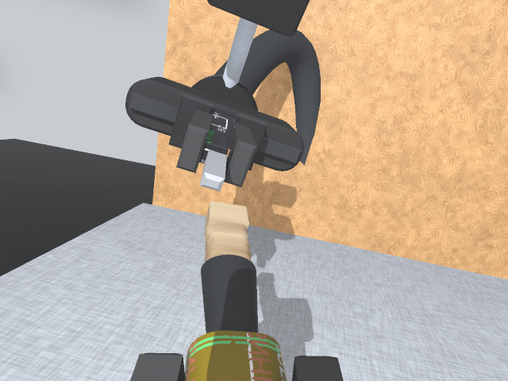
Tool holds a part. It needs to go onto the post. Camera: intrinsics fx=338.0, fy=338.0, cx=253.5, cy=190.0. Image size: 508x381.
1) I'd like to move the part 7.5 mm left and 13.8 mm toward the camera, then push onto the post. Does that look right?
No. Swing the part's back end 4° left, pivoting on its leading end. Roll it 6° clockwise, as seen from its back end. Then make that move, and guide it straight on.

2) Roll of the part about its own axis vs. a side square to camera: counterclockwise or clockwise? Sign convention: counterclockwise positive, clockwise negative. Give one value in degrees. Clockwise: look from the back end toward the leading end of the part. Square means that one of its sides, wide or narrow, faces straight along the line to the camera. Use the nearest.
-14
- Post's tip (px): [211, 183]
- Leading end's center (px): [225, 216]
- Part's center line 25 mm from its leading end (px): [227, 253]
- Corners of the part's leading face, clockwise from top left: [209, 200], [247, 206], [240, 231], [204, 226]
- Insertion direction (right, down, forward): [-0.04, -0.47, 0.88]
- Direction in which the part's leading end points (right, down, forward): [-0.10, -0.50, 0.86]
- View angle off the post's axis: 27°
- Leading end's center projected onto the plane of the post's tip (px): [225, 212]
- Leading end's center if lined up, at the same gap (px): [211, 187]
